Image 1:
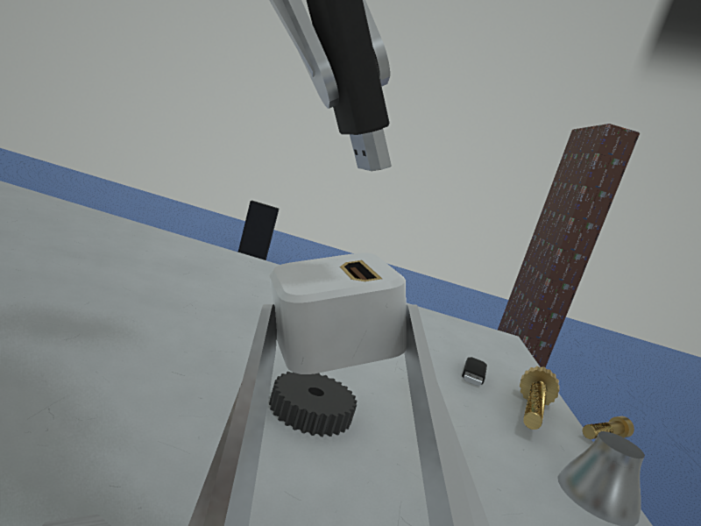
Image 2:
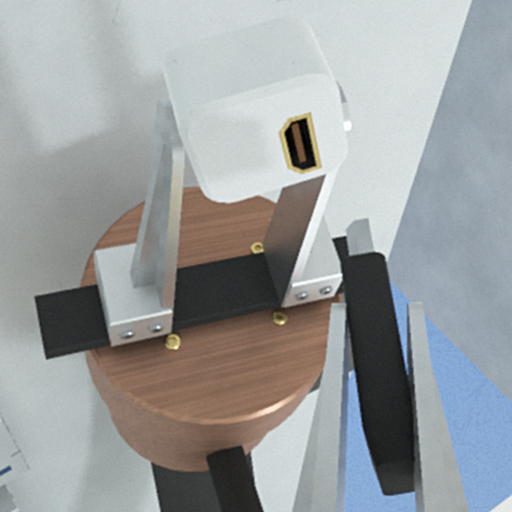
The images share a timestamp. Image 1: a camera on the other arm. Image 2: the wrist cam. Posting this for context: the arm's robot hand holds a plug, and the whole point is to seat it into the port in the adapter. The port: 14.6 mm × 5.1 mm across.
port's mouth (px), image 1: (358, 271)
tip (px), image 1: (372, 167)
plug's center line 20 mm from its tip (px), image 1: (352, 82)
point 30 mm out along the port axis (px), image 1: (352, 154)
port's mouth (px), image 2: (299, 146)
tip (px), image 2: (360, 242)
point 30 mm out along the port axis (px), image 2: (343, 256)
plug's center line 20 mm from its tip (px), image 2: (374, 331)
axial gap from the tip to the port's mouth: 26.6 mm
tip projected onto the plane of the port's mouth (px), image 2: (321, 147)
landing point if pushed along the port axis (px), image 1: (376, 271)

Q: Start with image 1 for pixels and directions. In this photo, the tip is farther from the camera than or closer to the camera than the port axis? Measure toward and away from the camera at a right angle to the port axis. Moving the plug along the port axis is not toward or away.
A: closer

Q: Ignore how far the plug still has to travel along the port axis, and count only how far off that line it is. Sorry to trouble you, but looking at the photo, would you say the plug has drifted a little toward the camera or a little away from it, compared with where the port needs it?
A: toward

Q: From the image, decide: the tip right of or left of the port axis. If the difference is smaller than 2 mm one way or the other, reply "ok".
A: right

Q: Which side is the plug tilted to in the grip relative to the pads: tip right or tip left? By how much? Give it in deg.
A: 7° left

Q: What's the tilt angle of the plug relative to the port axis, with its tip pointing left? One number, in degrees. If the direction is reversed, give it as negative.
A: -11

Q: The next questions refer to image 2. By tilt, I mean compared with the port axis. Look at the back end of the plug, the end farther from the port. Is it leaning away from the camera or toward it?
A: Toward it

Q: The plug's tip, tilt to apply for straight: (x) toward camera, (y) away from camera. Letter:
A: x
